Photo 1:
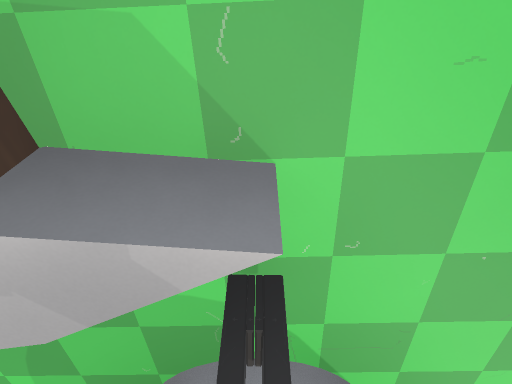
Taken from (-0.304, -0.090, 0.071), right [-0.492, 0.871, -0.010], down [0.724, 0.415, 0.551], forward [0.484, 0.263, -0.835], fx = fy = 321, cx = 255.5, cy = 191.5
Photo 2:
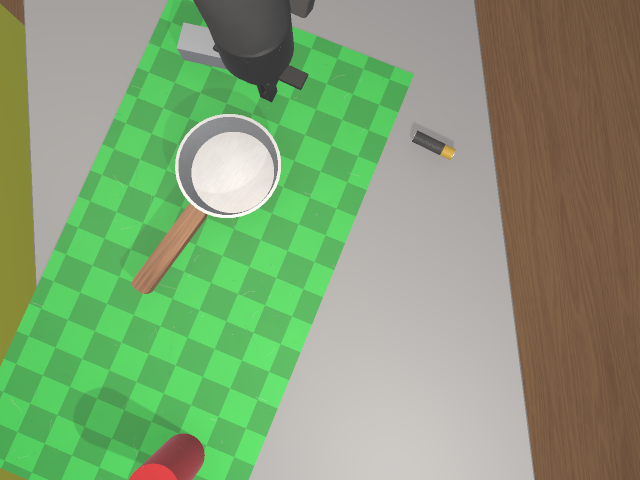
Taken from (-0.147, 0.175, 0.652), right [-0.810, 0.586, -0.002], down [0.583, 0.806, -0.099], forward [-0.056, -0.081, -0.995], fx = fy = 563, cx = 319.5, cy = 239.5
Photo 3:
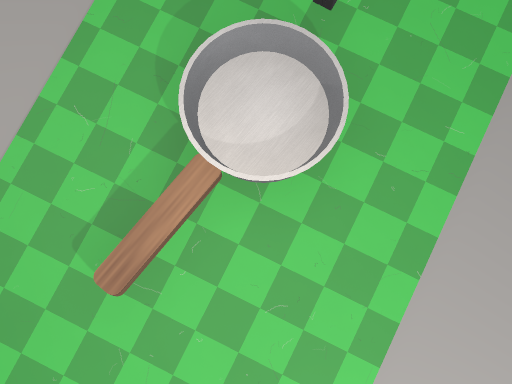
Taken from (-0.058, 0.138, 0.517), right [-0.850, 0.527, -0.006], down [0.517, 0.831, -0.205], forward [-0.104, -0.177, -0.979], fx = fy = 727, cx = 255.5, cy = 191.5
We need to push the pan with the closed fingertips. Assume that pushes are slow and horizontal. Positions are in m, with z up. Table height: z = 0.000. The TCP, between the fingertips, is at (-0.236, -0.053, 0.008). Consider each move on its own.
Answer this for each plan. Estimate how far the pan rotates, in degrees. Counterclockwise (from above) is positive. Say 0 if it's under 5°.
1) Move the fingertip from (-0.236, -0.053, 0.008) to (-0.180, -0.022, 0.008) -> 0
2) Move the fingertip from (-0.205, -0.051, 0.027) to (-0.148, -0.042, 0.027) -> 22
